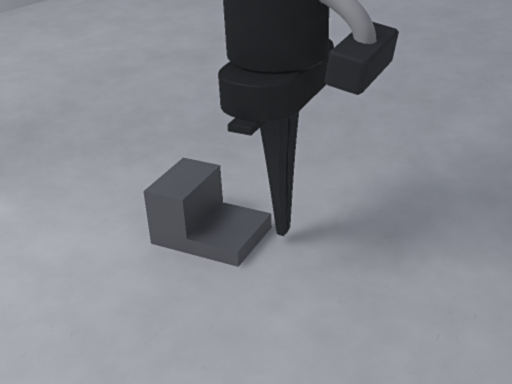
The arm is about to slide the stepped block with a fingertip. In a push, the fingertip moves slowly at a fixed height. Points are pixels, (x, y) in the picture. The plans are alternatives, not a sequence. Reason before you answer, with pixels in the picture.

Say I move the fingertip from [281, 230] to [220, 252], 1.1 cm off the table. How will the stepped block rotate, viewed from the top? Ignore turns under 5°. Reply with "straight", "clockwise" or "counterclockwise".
Center of mass: [197, 211]
Looking along the push, its line passes 4.8 cm left of the center of mass.
Pushing on the left turns it clockwise.
Answer: clockwise

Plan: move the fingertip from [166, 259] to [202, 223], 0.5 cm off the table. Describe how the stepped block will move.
Center of mass: [197, 211]
The line of the push goes through the center of mass.
That leaves almost no lever to turn it.
Answer: It slides along with almost no turn.

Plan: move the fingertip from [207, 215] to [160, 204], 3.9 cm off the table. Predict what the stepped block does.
Center of mass: [197, 211]
Looking along the push, its line passes 2.8 cm left of the center of mass.
Pushing on the left turns it clockwise.
Answer: It slides, and turns clockwise by about 30° (seen from above).

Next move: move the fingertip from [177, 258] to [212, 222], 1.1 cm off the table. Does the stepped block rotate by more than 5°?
Center of mass: [197, 211]
Looking along the push, its line passes 1.2 cm right of the center of mass.
Pushing on the right turns it counterclockwise.
Answer: Yes.

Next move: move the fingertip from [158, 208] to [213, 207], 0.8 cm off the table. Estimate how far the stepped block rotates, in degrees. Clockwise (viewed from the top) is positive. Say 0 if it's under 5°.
Center of mass: [197, 211]
Looking along the push, its line passes 2.4 cm left of the center of mass.
Pushing on the left turns it clockwise.
Answer: 26

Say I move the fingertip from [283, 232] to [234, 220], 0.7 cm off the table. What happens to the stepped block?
Center of mass: [197, 211]
Looking along the push, its line passes 1.6 cm right of the center of mass.
Pushing on the right turns it counterclockwise.
Answer: It slides, and turns counterclockwise by about 5° (seen from above).

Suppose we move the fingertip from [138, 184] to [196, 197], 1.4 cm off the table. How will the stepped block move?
Center of mass: [197, 211]
Looking along the push, its line passes 2.7 cm left of the center of mass.
Pushing on the left turns it clockwise.
Answer: It slides, and turns clockwise by about 10° (seen from above).

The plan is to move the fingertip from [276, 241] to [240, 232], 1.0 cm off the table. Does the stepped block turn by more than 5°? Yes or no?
Center of mass: [197, 211]
The line of the push goes through the center of mass.
That leaves almost no lever to turn it.
Answer: No
